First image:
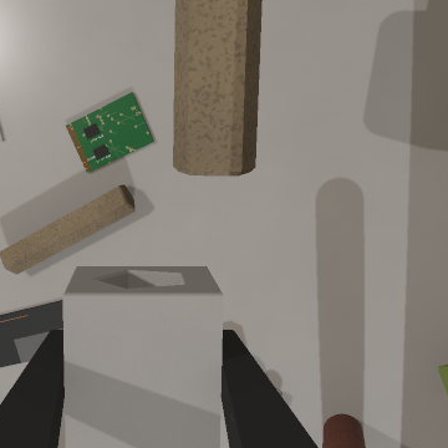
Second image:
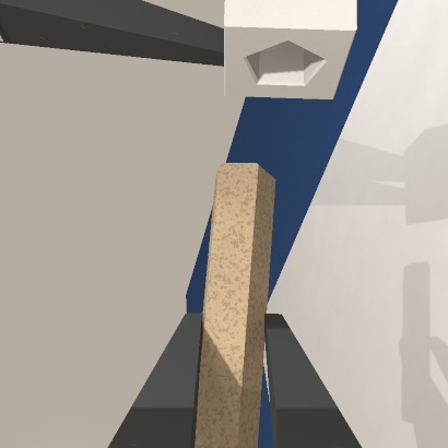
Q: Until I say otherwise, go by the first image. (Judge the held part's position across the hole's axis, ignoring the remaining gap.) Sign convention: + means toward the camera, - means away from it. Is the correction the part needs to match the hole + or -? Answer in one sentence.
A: The correction is -.
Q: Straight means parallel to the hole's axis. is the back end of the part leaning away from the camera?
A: no
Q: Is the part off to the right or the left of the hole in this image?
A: The right
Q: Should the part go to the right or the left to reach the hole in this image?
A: The left
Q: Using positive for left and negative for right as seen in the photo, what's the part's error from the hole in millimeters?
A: -17 mm
